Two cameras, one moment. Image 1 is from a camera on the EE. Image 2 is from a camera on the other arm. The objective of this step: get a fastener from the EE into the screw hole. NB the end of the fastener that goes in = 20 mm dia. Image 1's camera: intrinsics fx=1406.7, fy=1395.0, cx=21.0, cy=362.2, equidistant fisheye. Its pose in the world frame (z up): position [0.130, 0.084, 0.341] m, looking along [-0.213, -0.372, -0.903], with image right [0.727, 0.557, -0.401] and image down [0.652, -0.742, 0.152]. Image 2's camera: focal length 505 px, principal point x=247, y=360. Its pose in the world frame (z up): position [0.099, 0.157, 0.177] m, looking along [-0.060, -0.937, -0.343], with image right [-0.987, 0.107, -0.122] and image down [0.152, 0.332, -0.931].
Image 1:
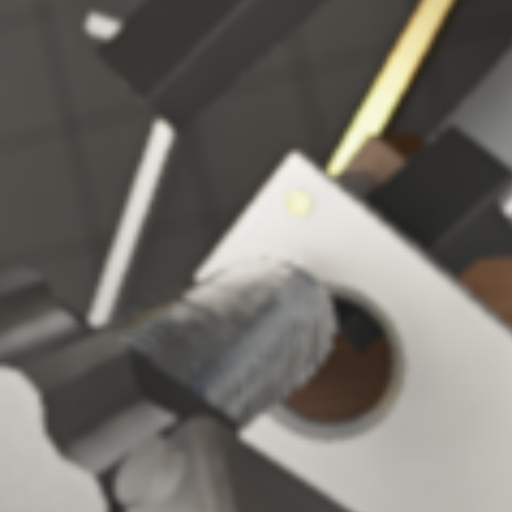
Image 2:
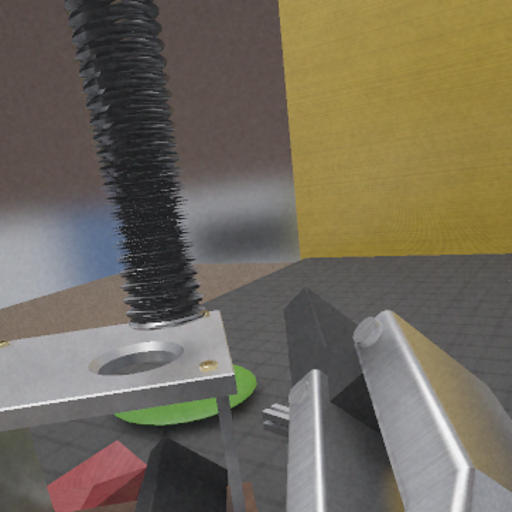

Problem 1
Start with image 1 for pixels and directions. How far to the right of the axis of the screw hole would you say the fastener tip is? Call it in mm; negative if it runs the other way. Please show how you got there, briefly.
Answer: Tip at x=270, y=320, screw hole at x=325, y=363
Gap along the axis ≈ 8.7 mm
Pushed straight in, it lands at x=283, y=313
Its miss has a component of 43.3 px left
Scale that way ≈ 6.5 px/mm
Offset = 43.3 / 6.5 = 6.7 mm
So: -6.7
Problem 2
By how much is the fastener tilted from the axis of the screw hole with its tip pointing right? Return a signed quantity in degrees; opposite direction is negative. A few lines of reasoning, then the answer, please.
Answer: Tip at x=270, y=320
30 mm back along its center line: x=203, y=362
If it were straight, that would be at x=213, y=350
The difference has a component of 9.7 px left
At about 7.73 px/mm, that's 9.7 / 7.73 = 1.3 mm
Its tail end leans asin(1.3 / 30) = 2° that way, so its tip points right
So: 2
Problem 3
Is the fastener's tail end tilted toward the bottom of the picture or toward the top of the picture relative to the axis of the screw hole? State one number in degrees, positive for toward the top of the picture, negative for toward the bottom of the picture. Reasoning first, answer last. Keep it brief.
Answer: Tip at x=270, y=320
30 mm back along its center line: x=203, y=362
If it were straight, that would be at x=213, y=350
The difference has a component of 12.8 px toward the bottom of the picture
At about 7.88 px/mm, that's 12.8 / 7.88 = 1.6 mm
Its tail end leans asin(1.6 / 30) = 3° that way, so its tip points toward the top of the picture
So: -3
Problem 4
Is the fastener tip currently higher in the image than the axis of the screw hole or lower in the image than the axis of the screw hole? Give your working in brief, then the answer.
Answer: Tip at x=270, y=320, screw hole at x=325, y=363
Gap along the axis ≈ 8.7 mm
Pushed straight in, it lands at x=283, y=313
Its miss has a component of 46.7 px toward the top of the picture
Scale that way ≈ 6.56 px/mm
Offset = 46.7 / 6.56 = 7.1 mm
So: Higher
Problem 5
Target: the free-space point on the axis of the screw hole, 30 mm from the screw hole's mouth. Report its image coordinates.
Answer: x=279, y=398
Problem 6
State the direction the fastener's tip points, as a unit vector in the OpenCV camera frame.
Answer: [0.44, -0.20, 0.88]
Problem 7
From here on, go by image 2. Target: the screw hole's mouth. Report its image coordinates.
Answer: x=136, y=357
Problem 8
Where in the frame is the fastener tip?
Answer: x=167, y=321
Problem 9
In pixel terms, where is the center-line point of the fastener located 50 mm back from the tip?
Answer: x=128, y=102
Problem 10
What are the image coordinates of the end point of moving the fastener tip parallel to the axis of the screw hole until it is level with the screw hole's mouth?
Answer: x=173, y=353
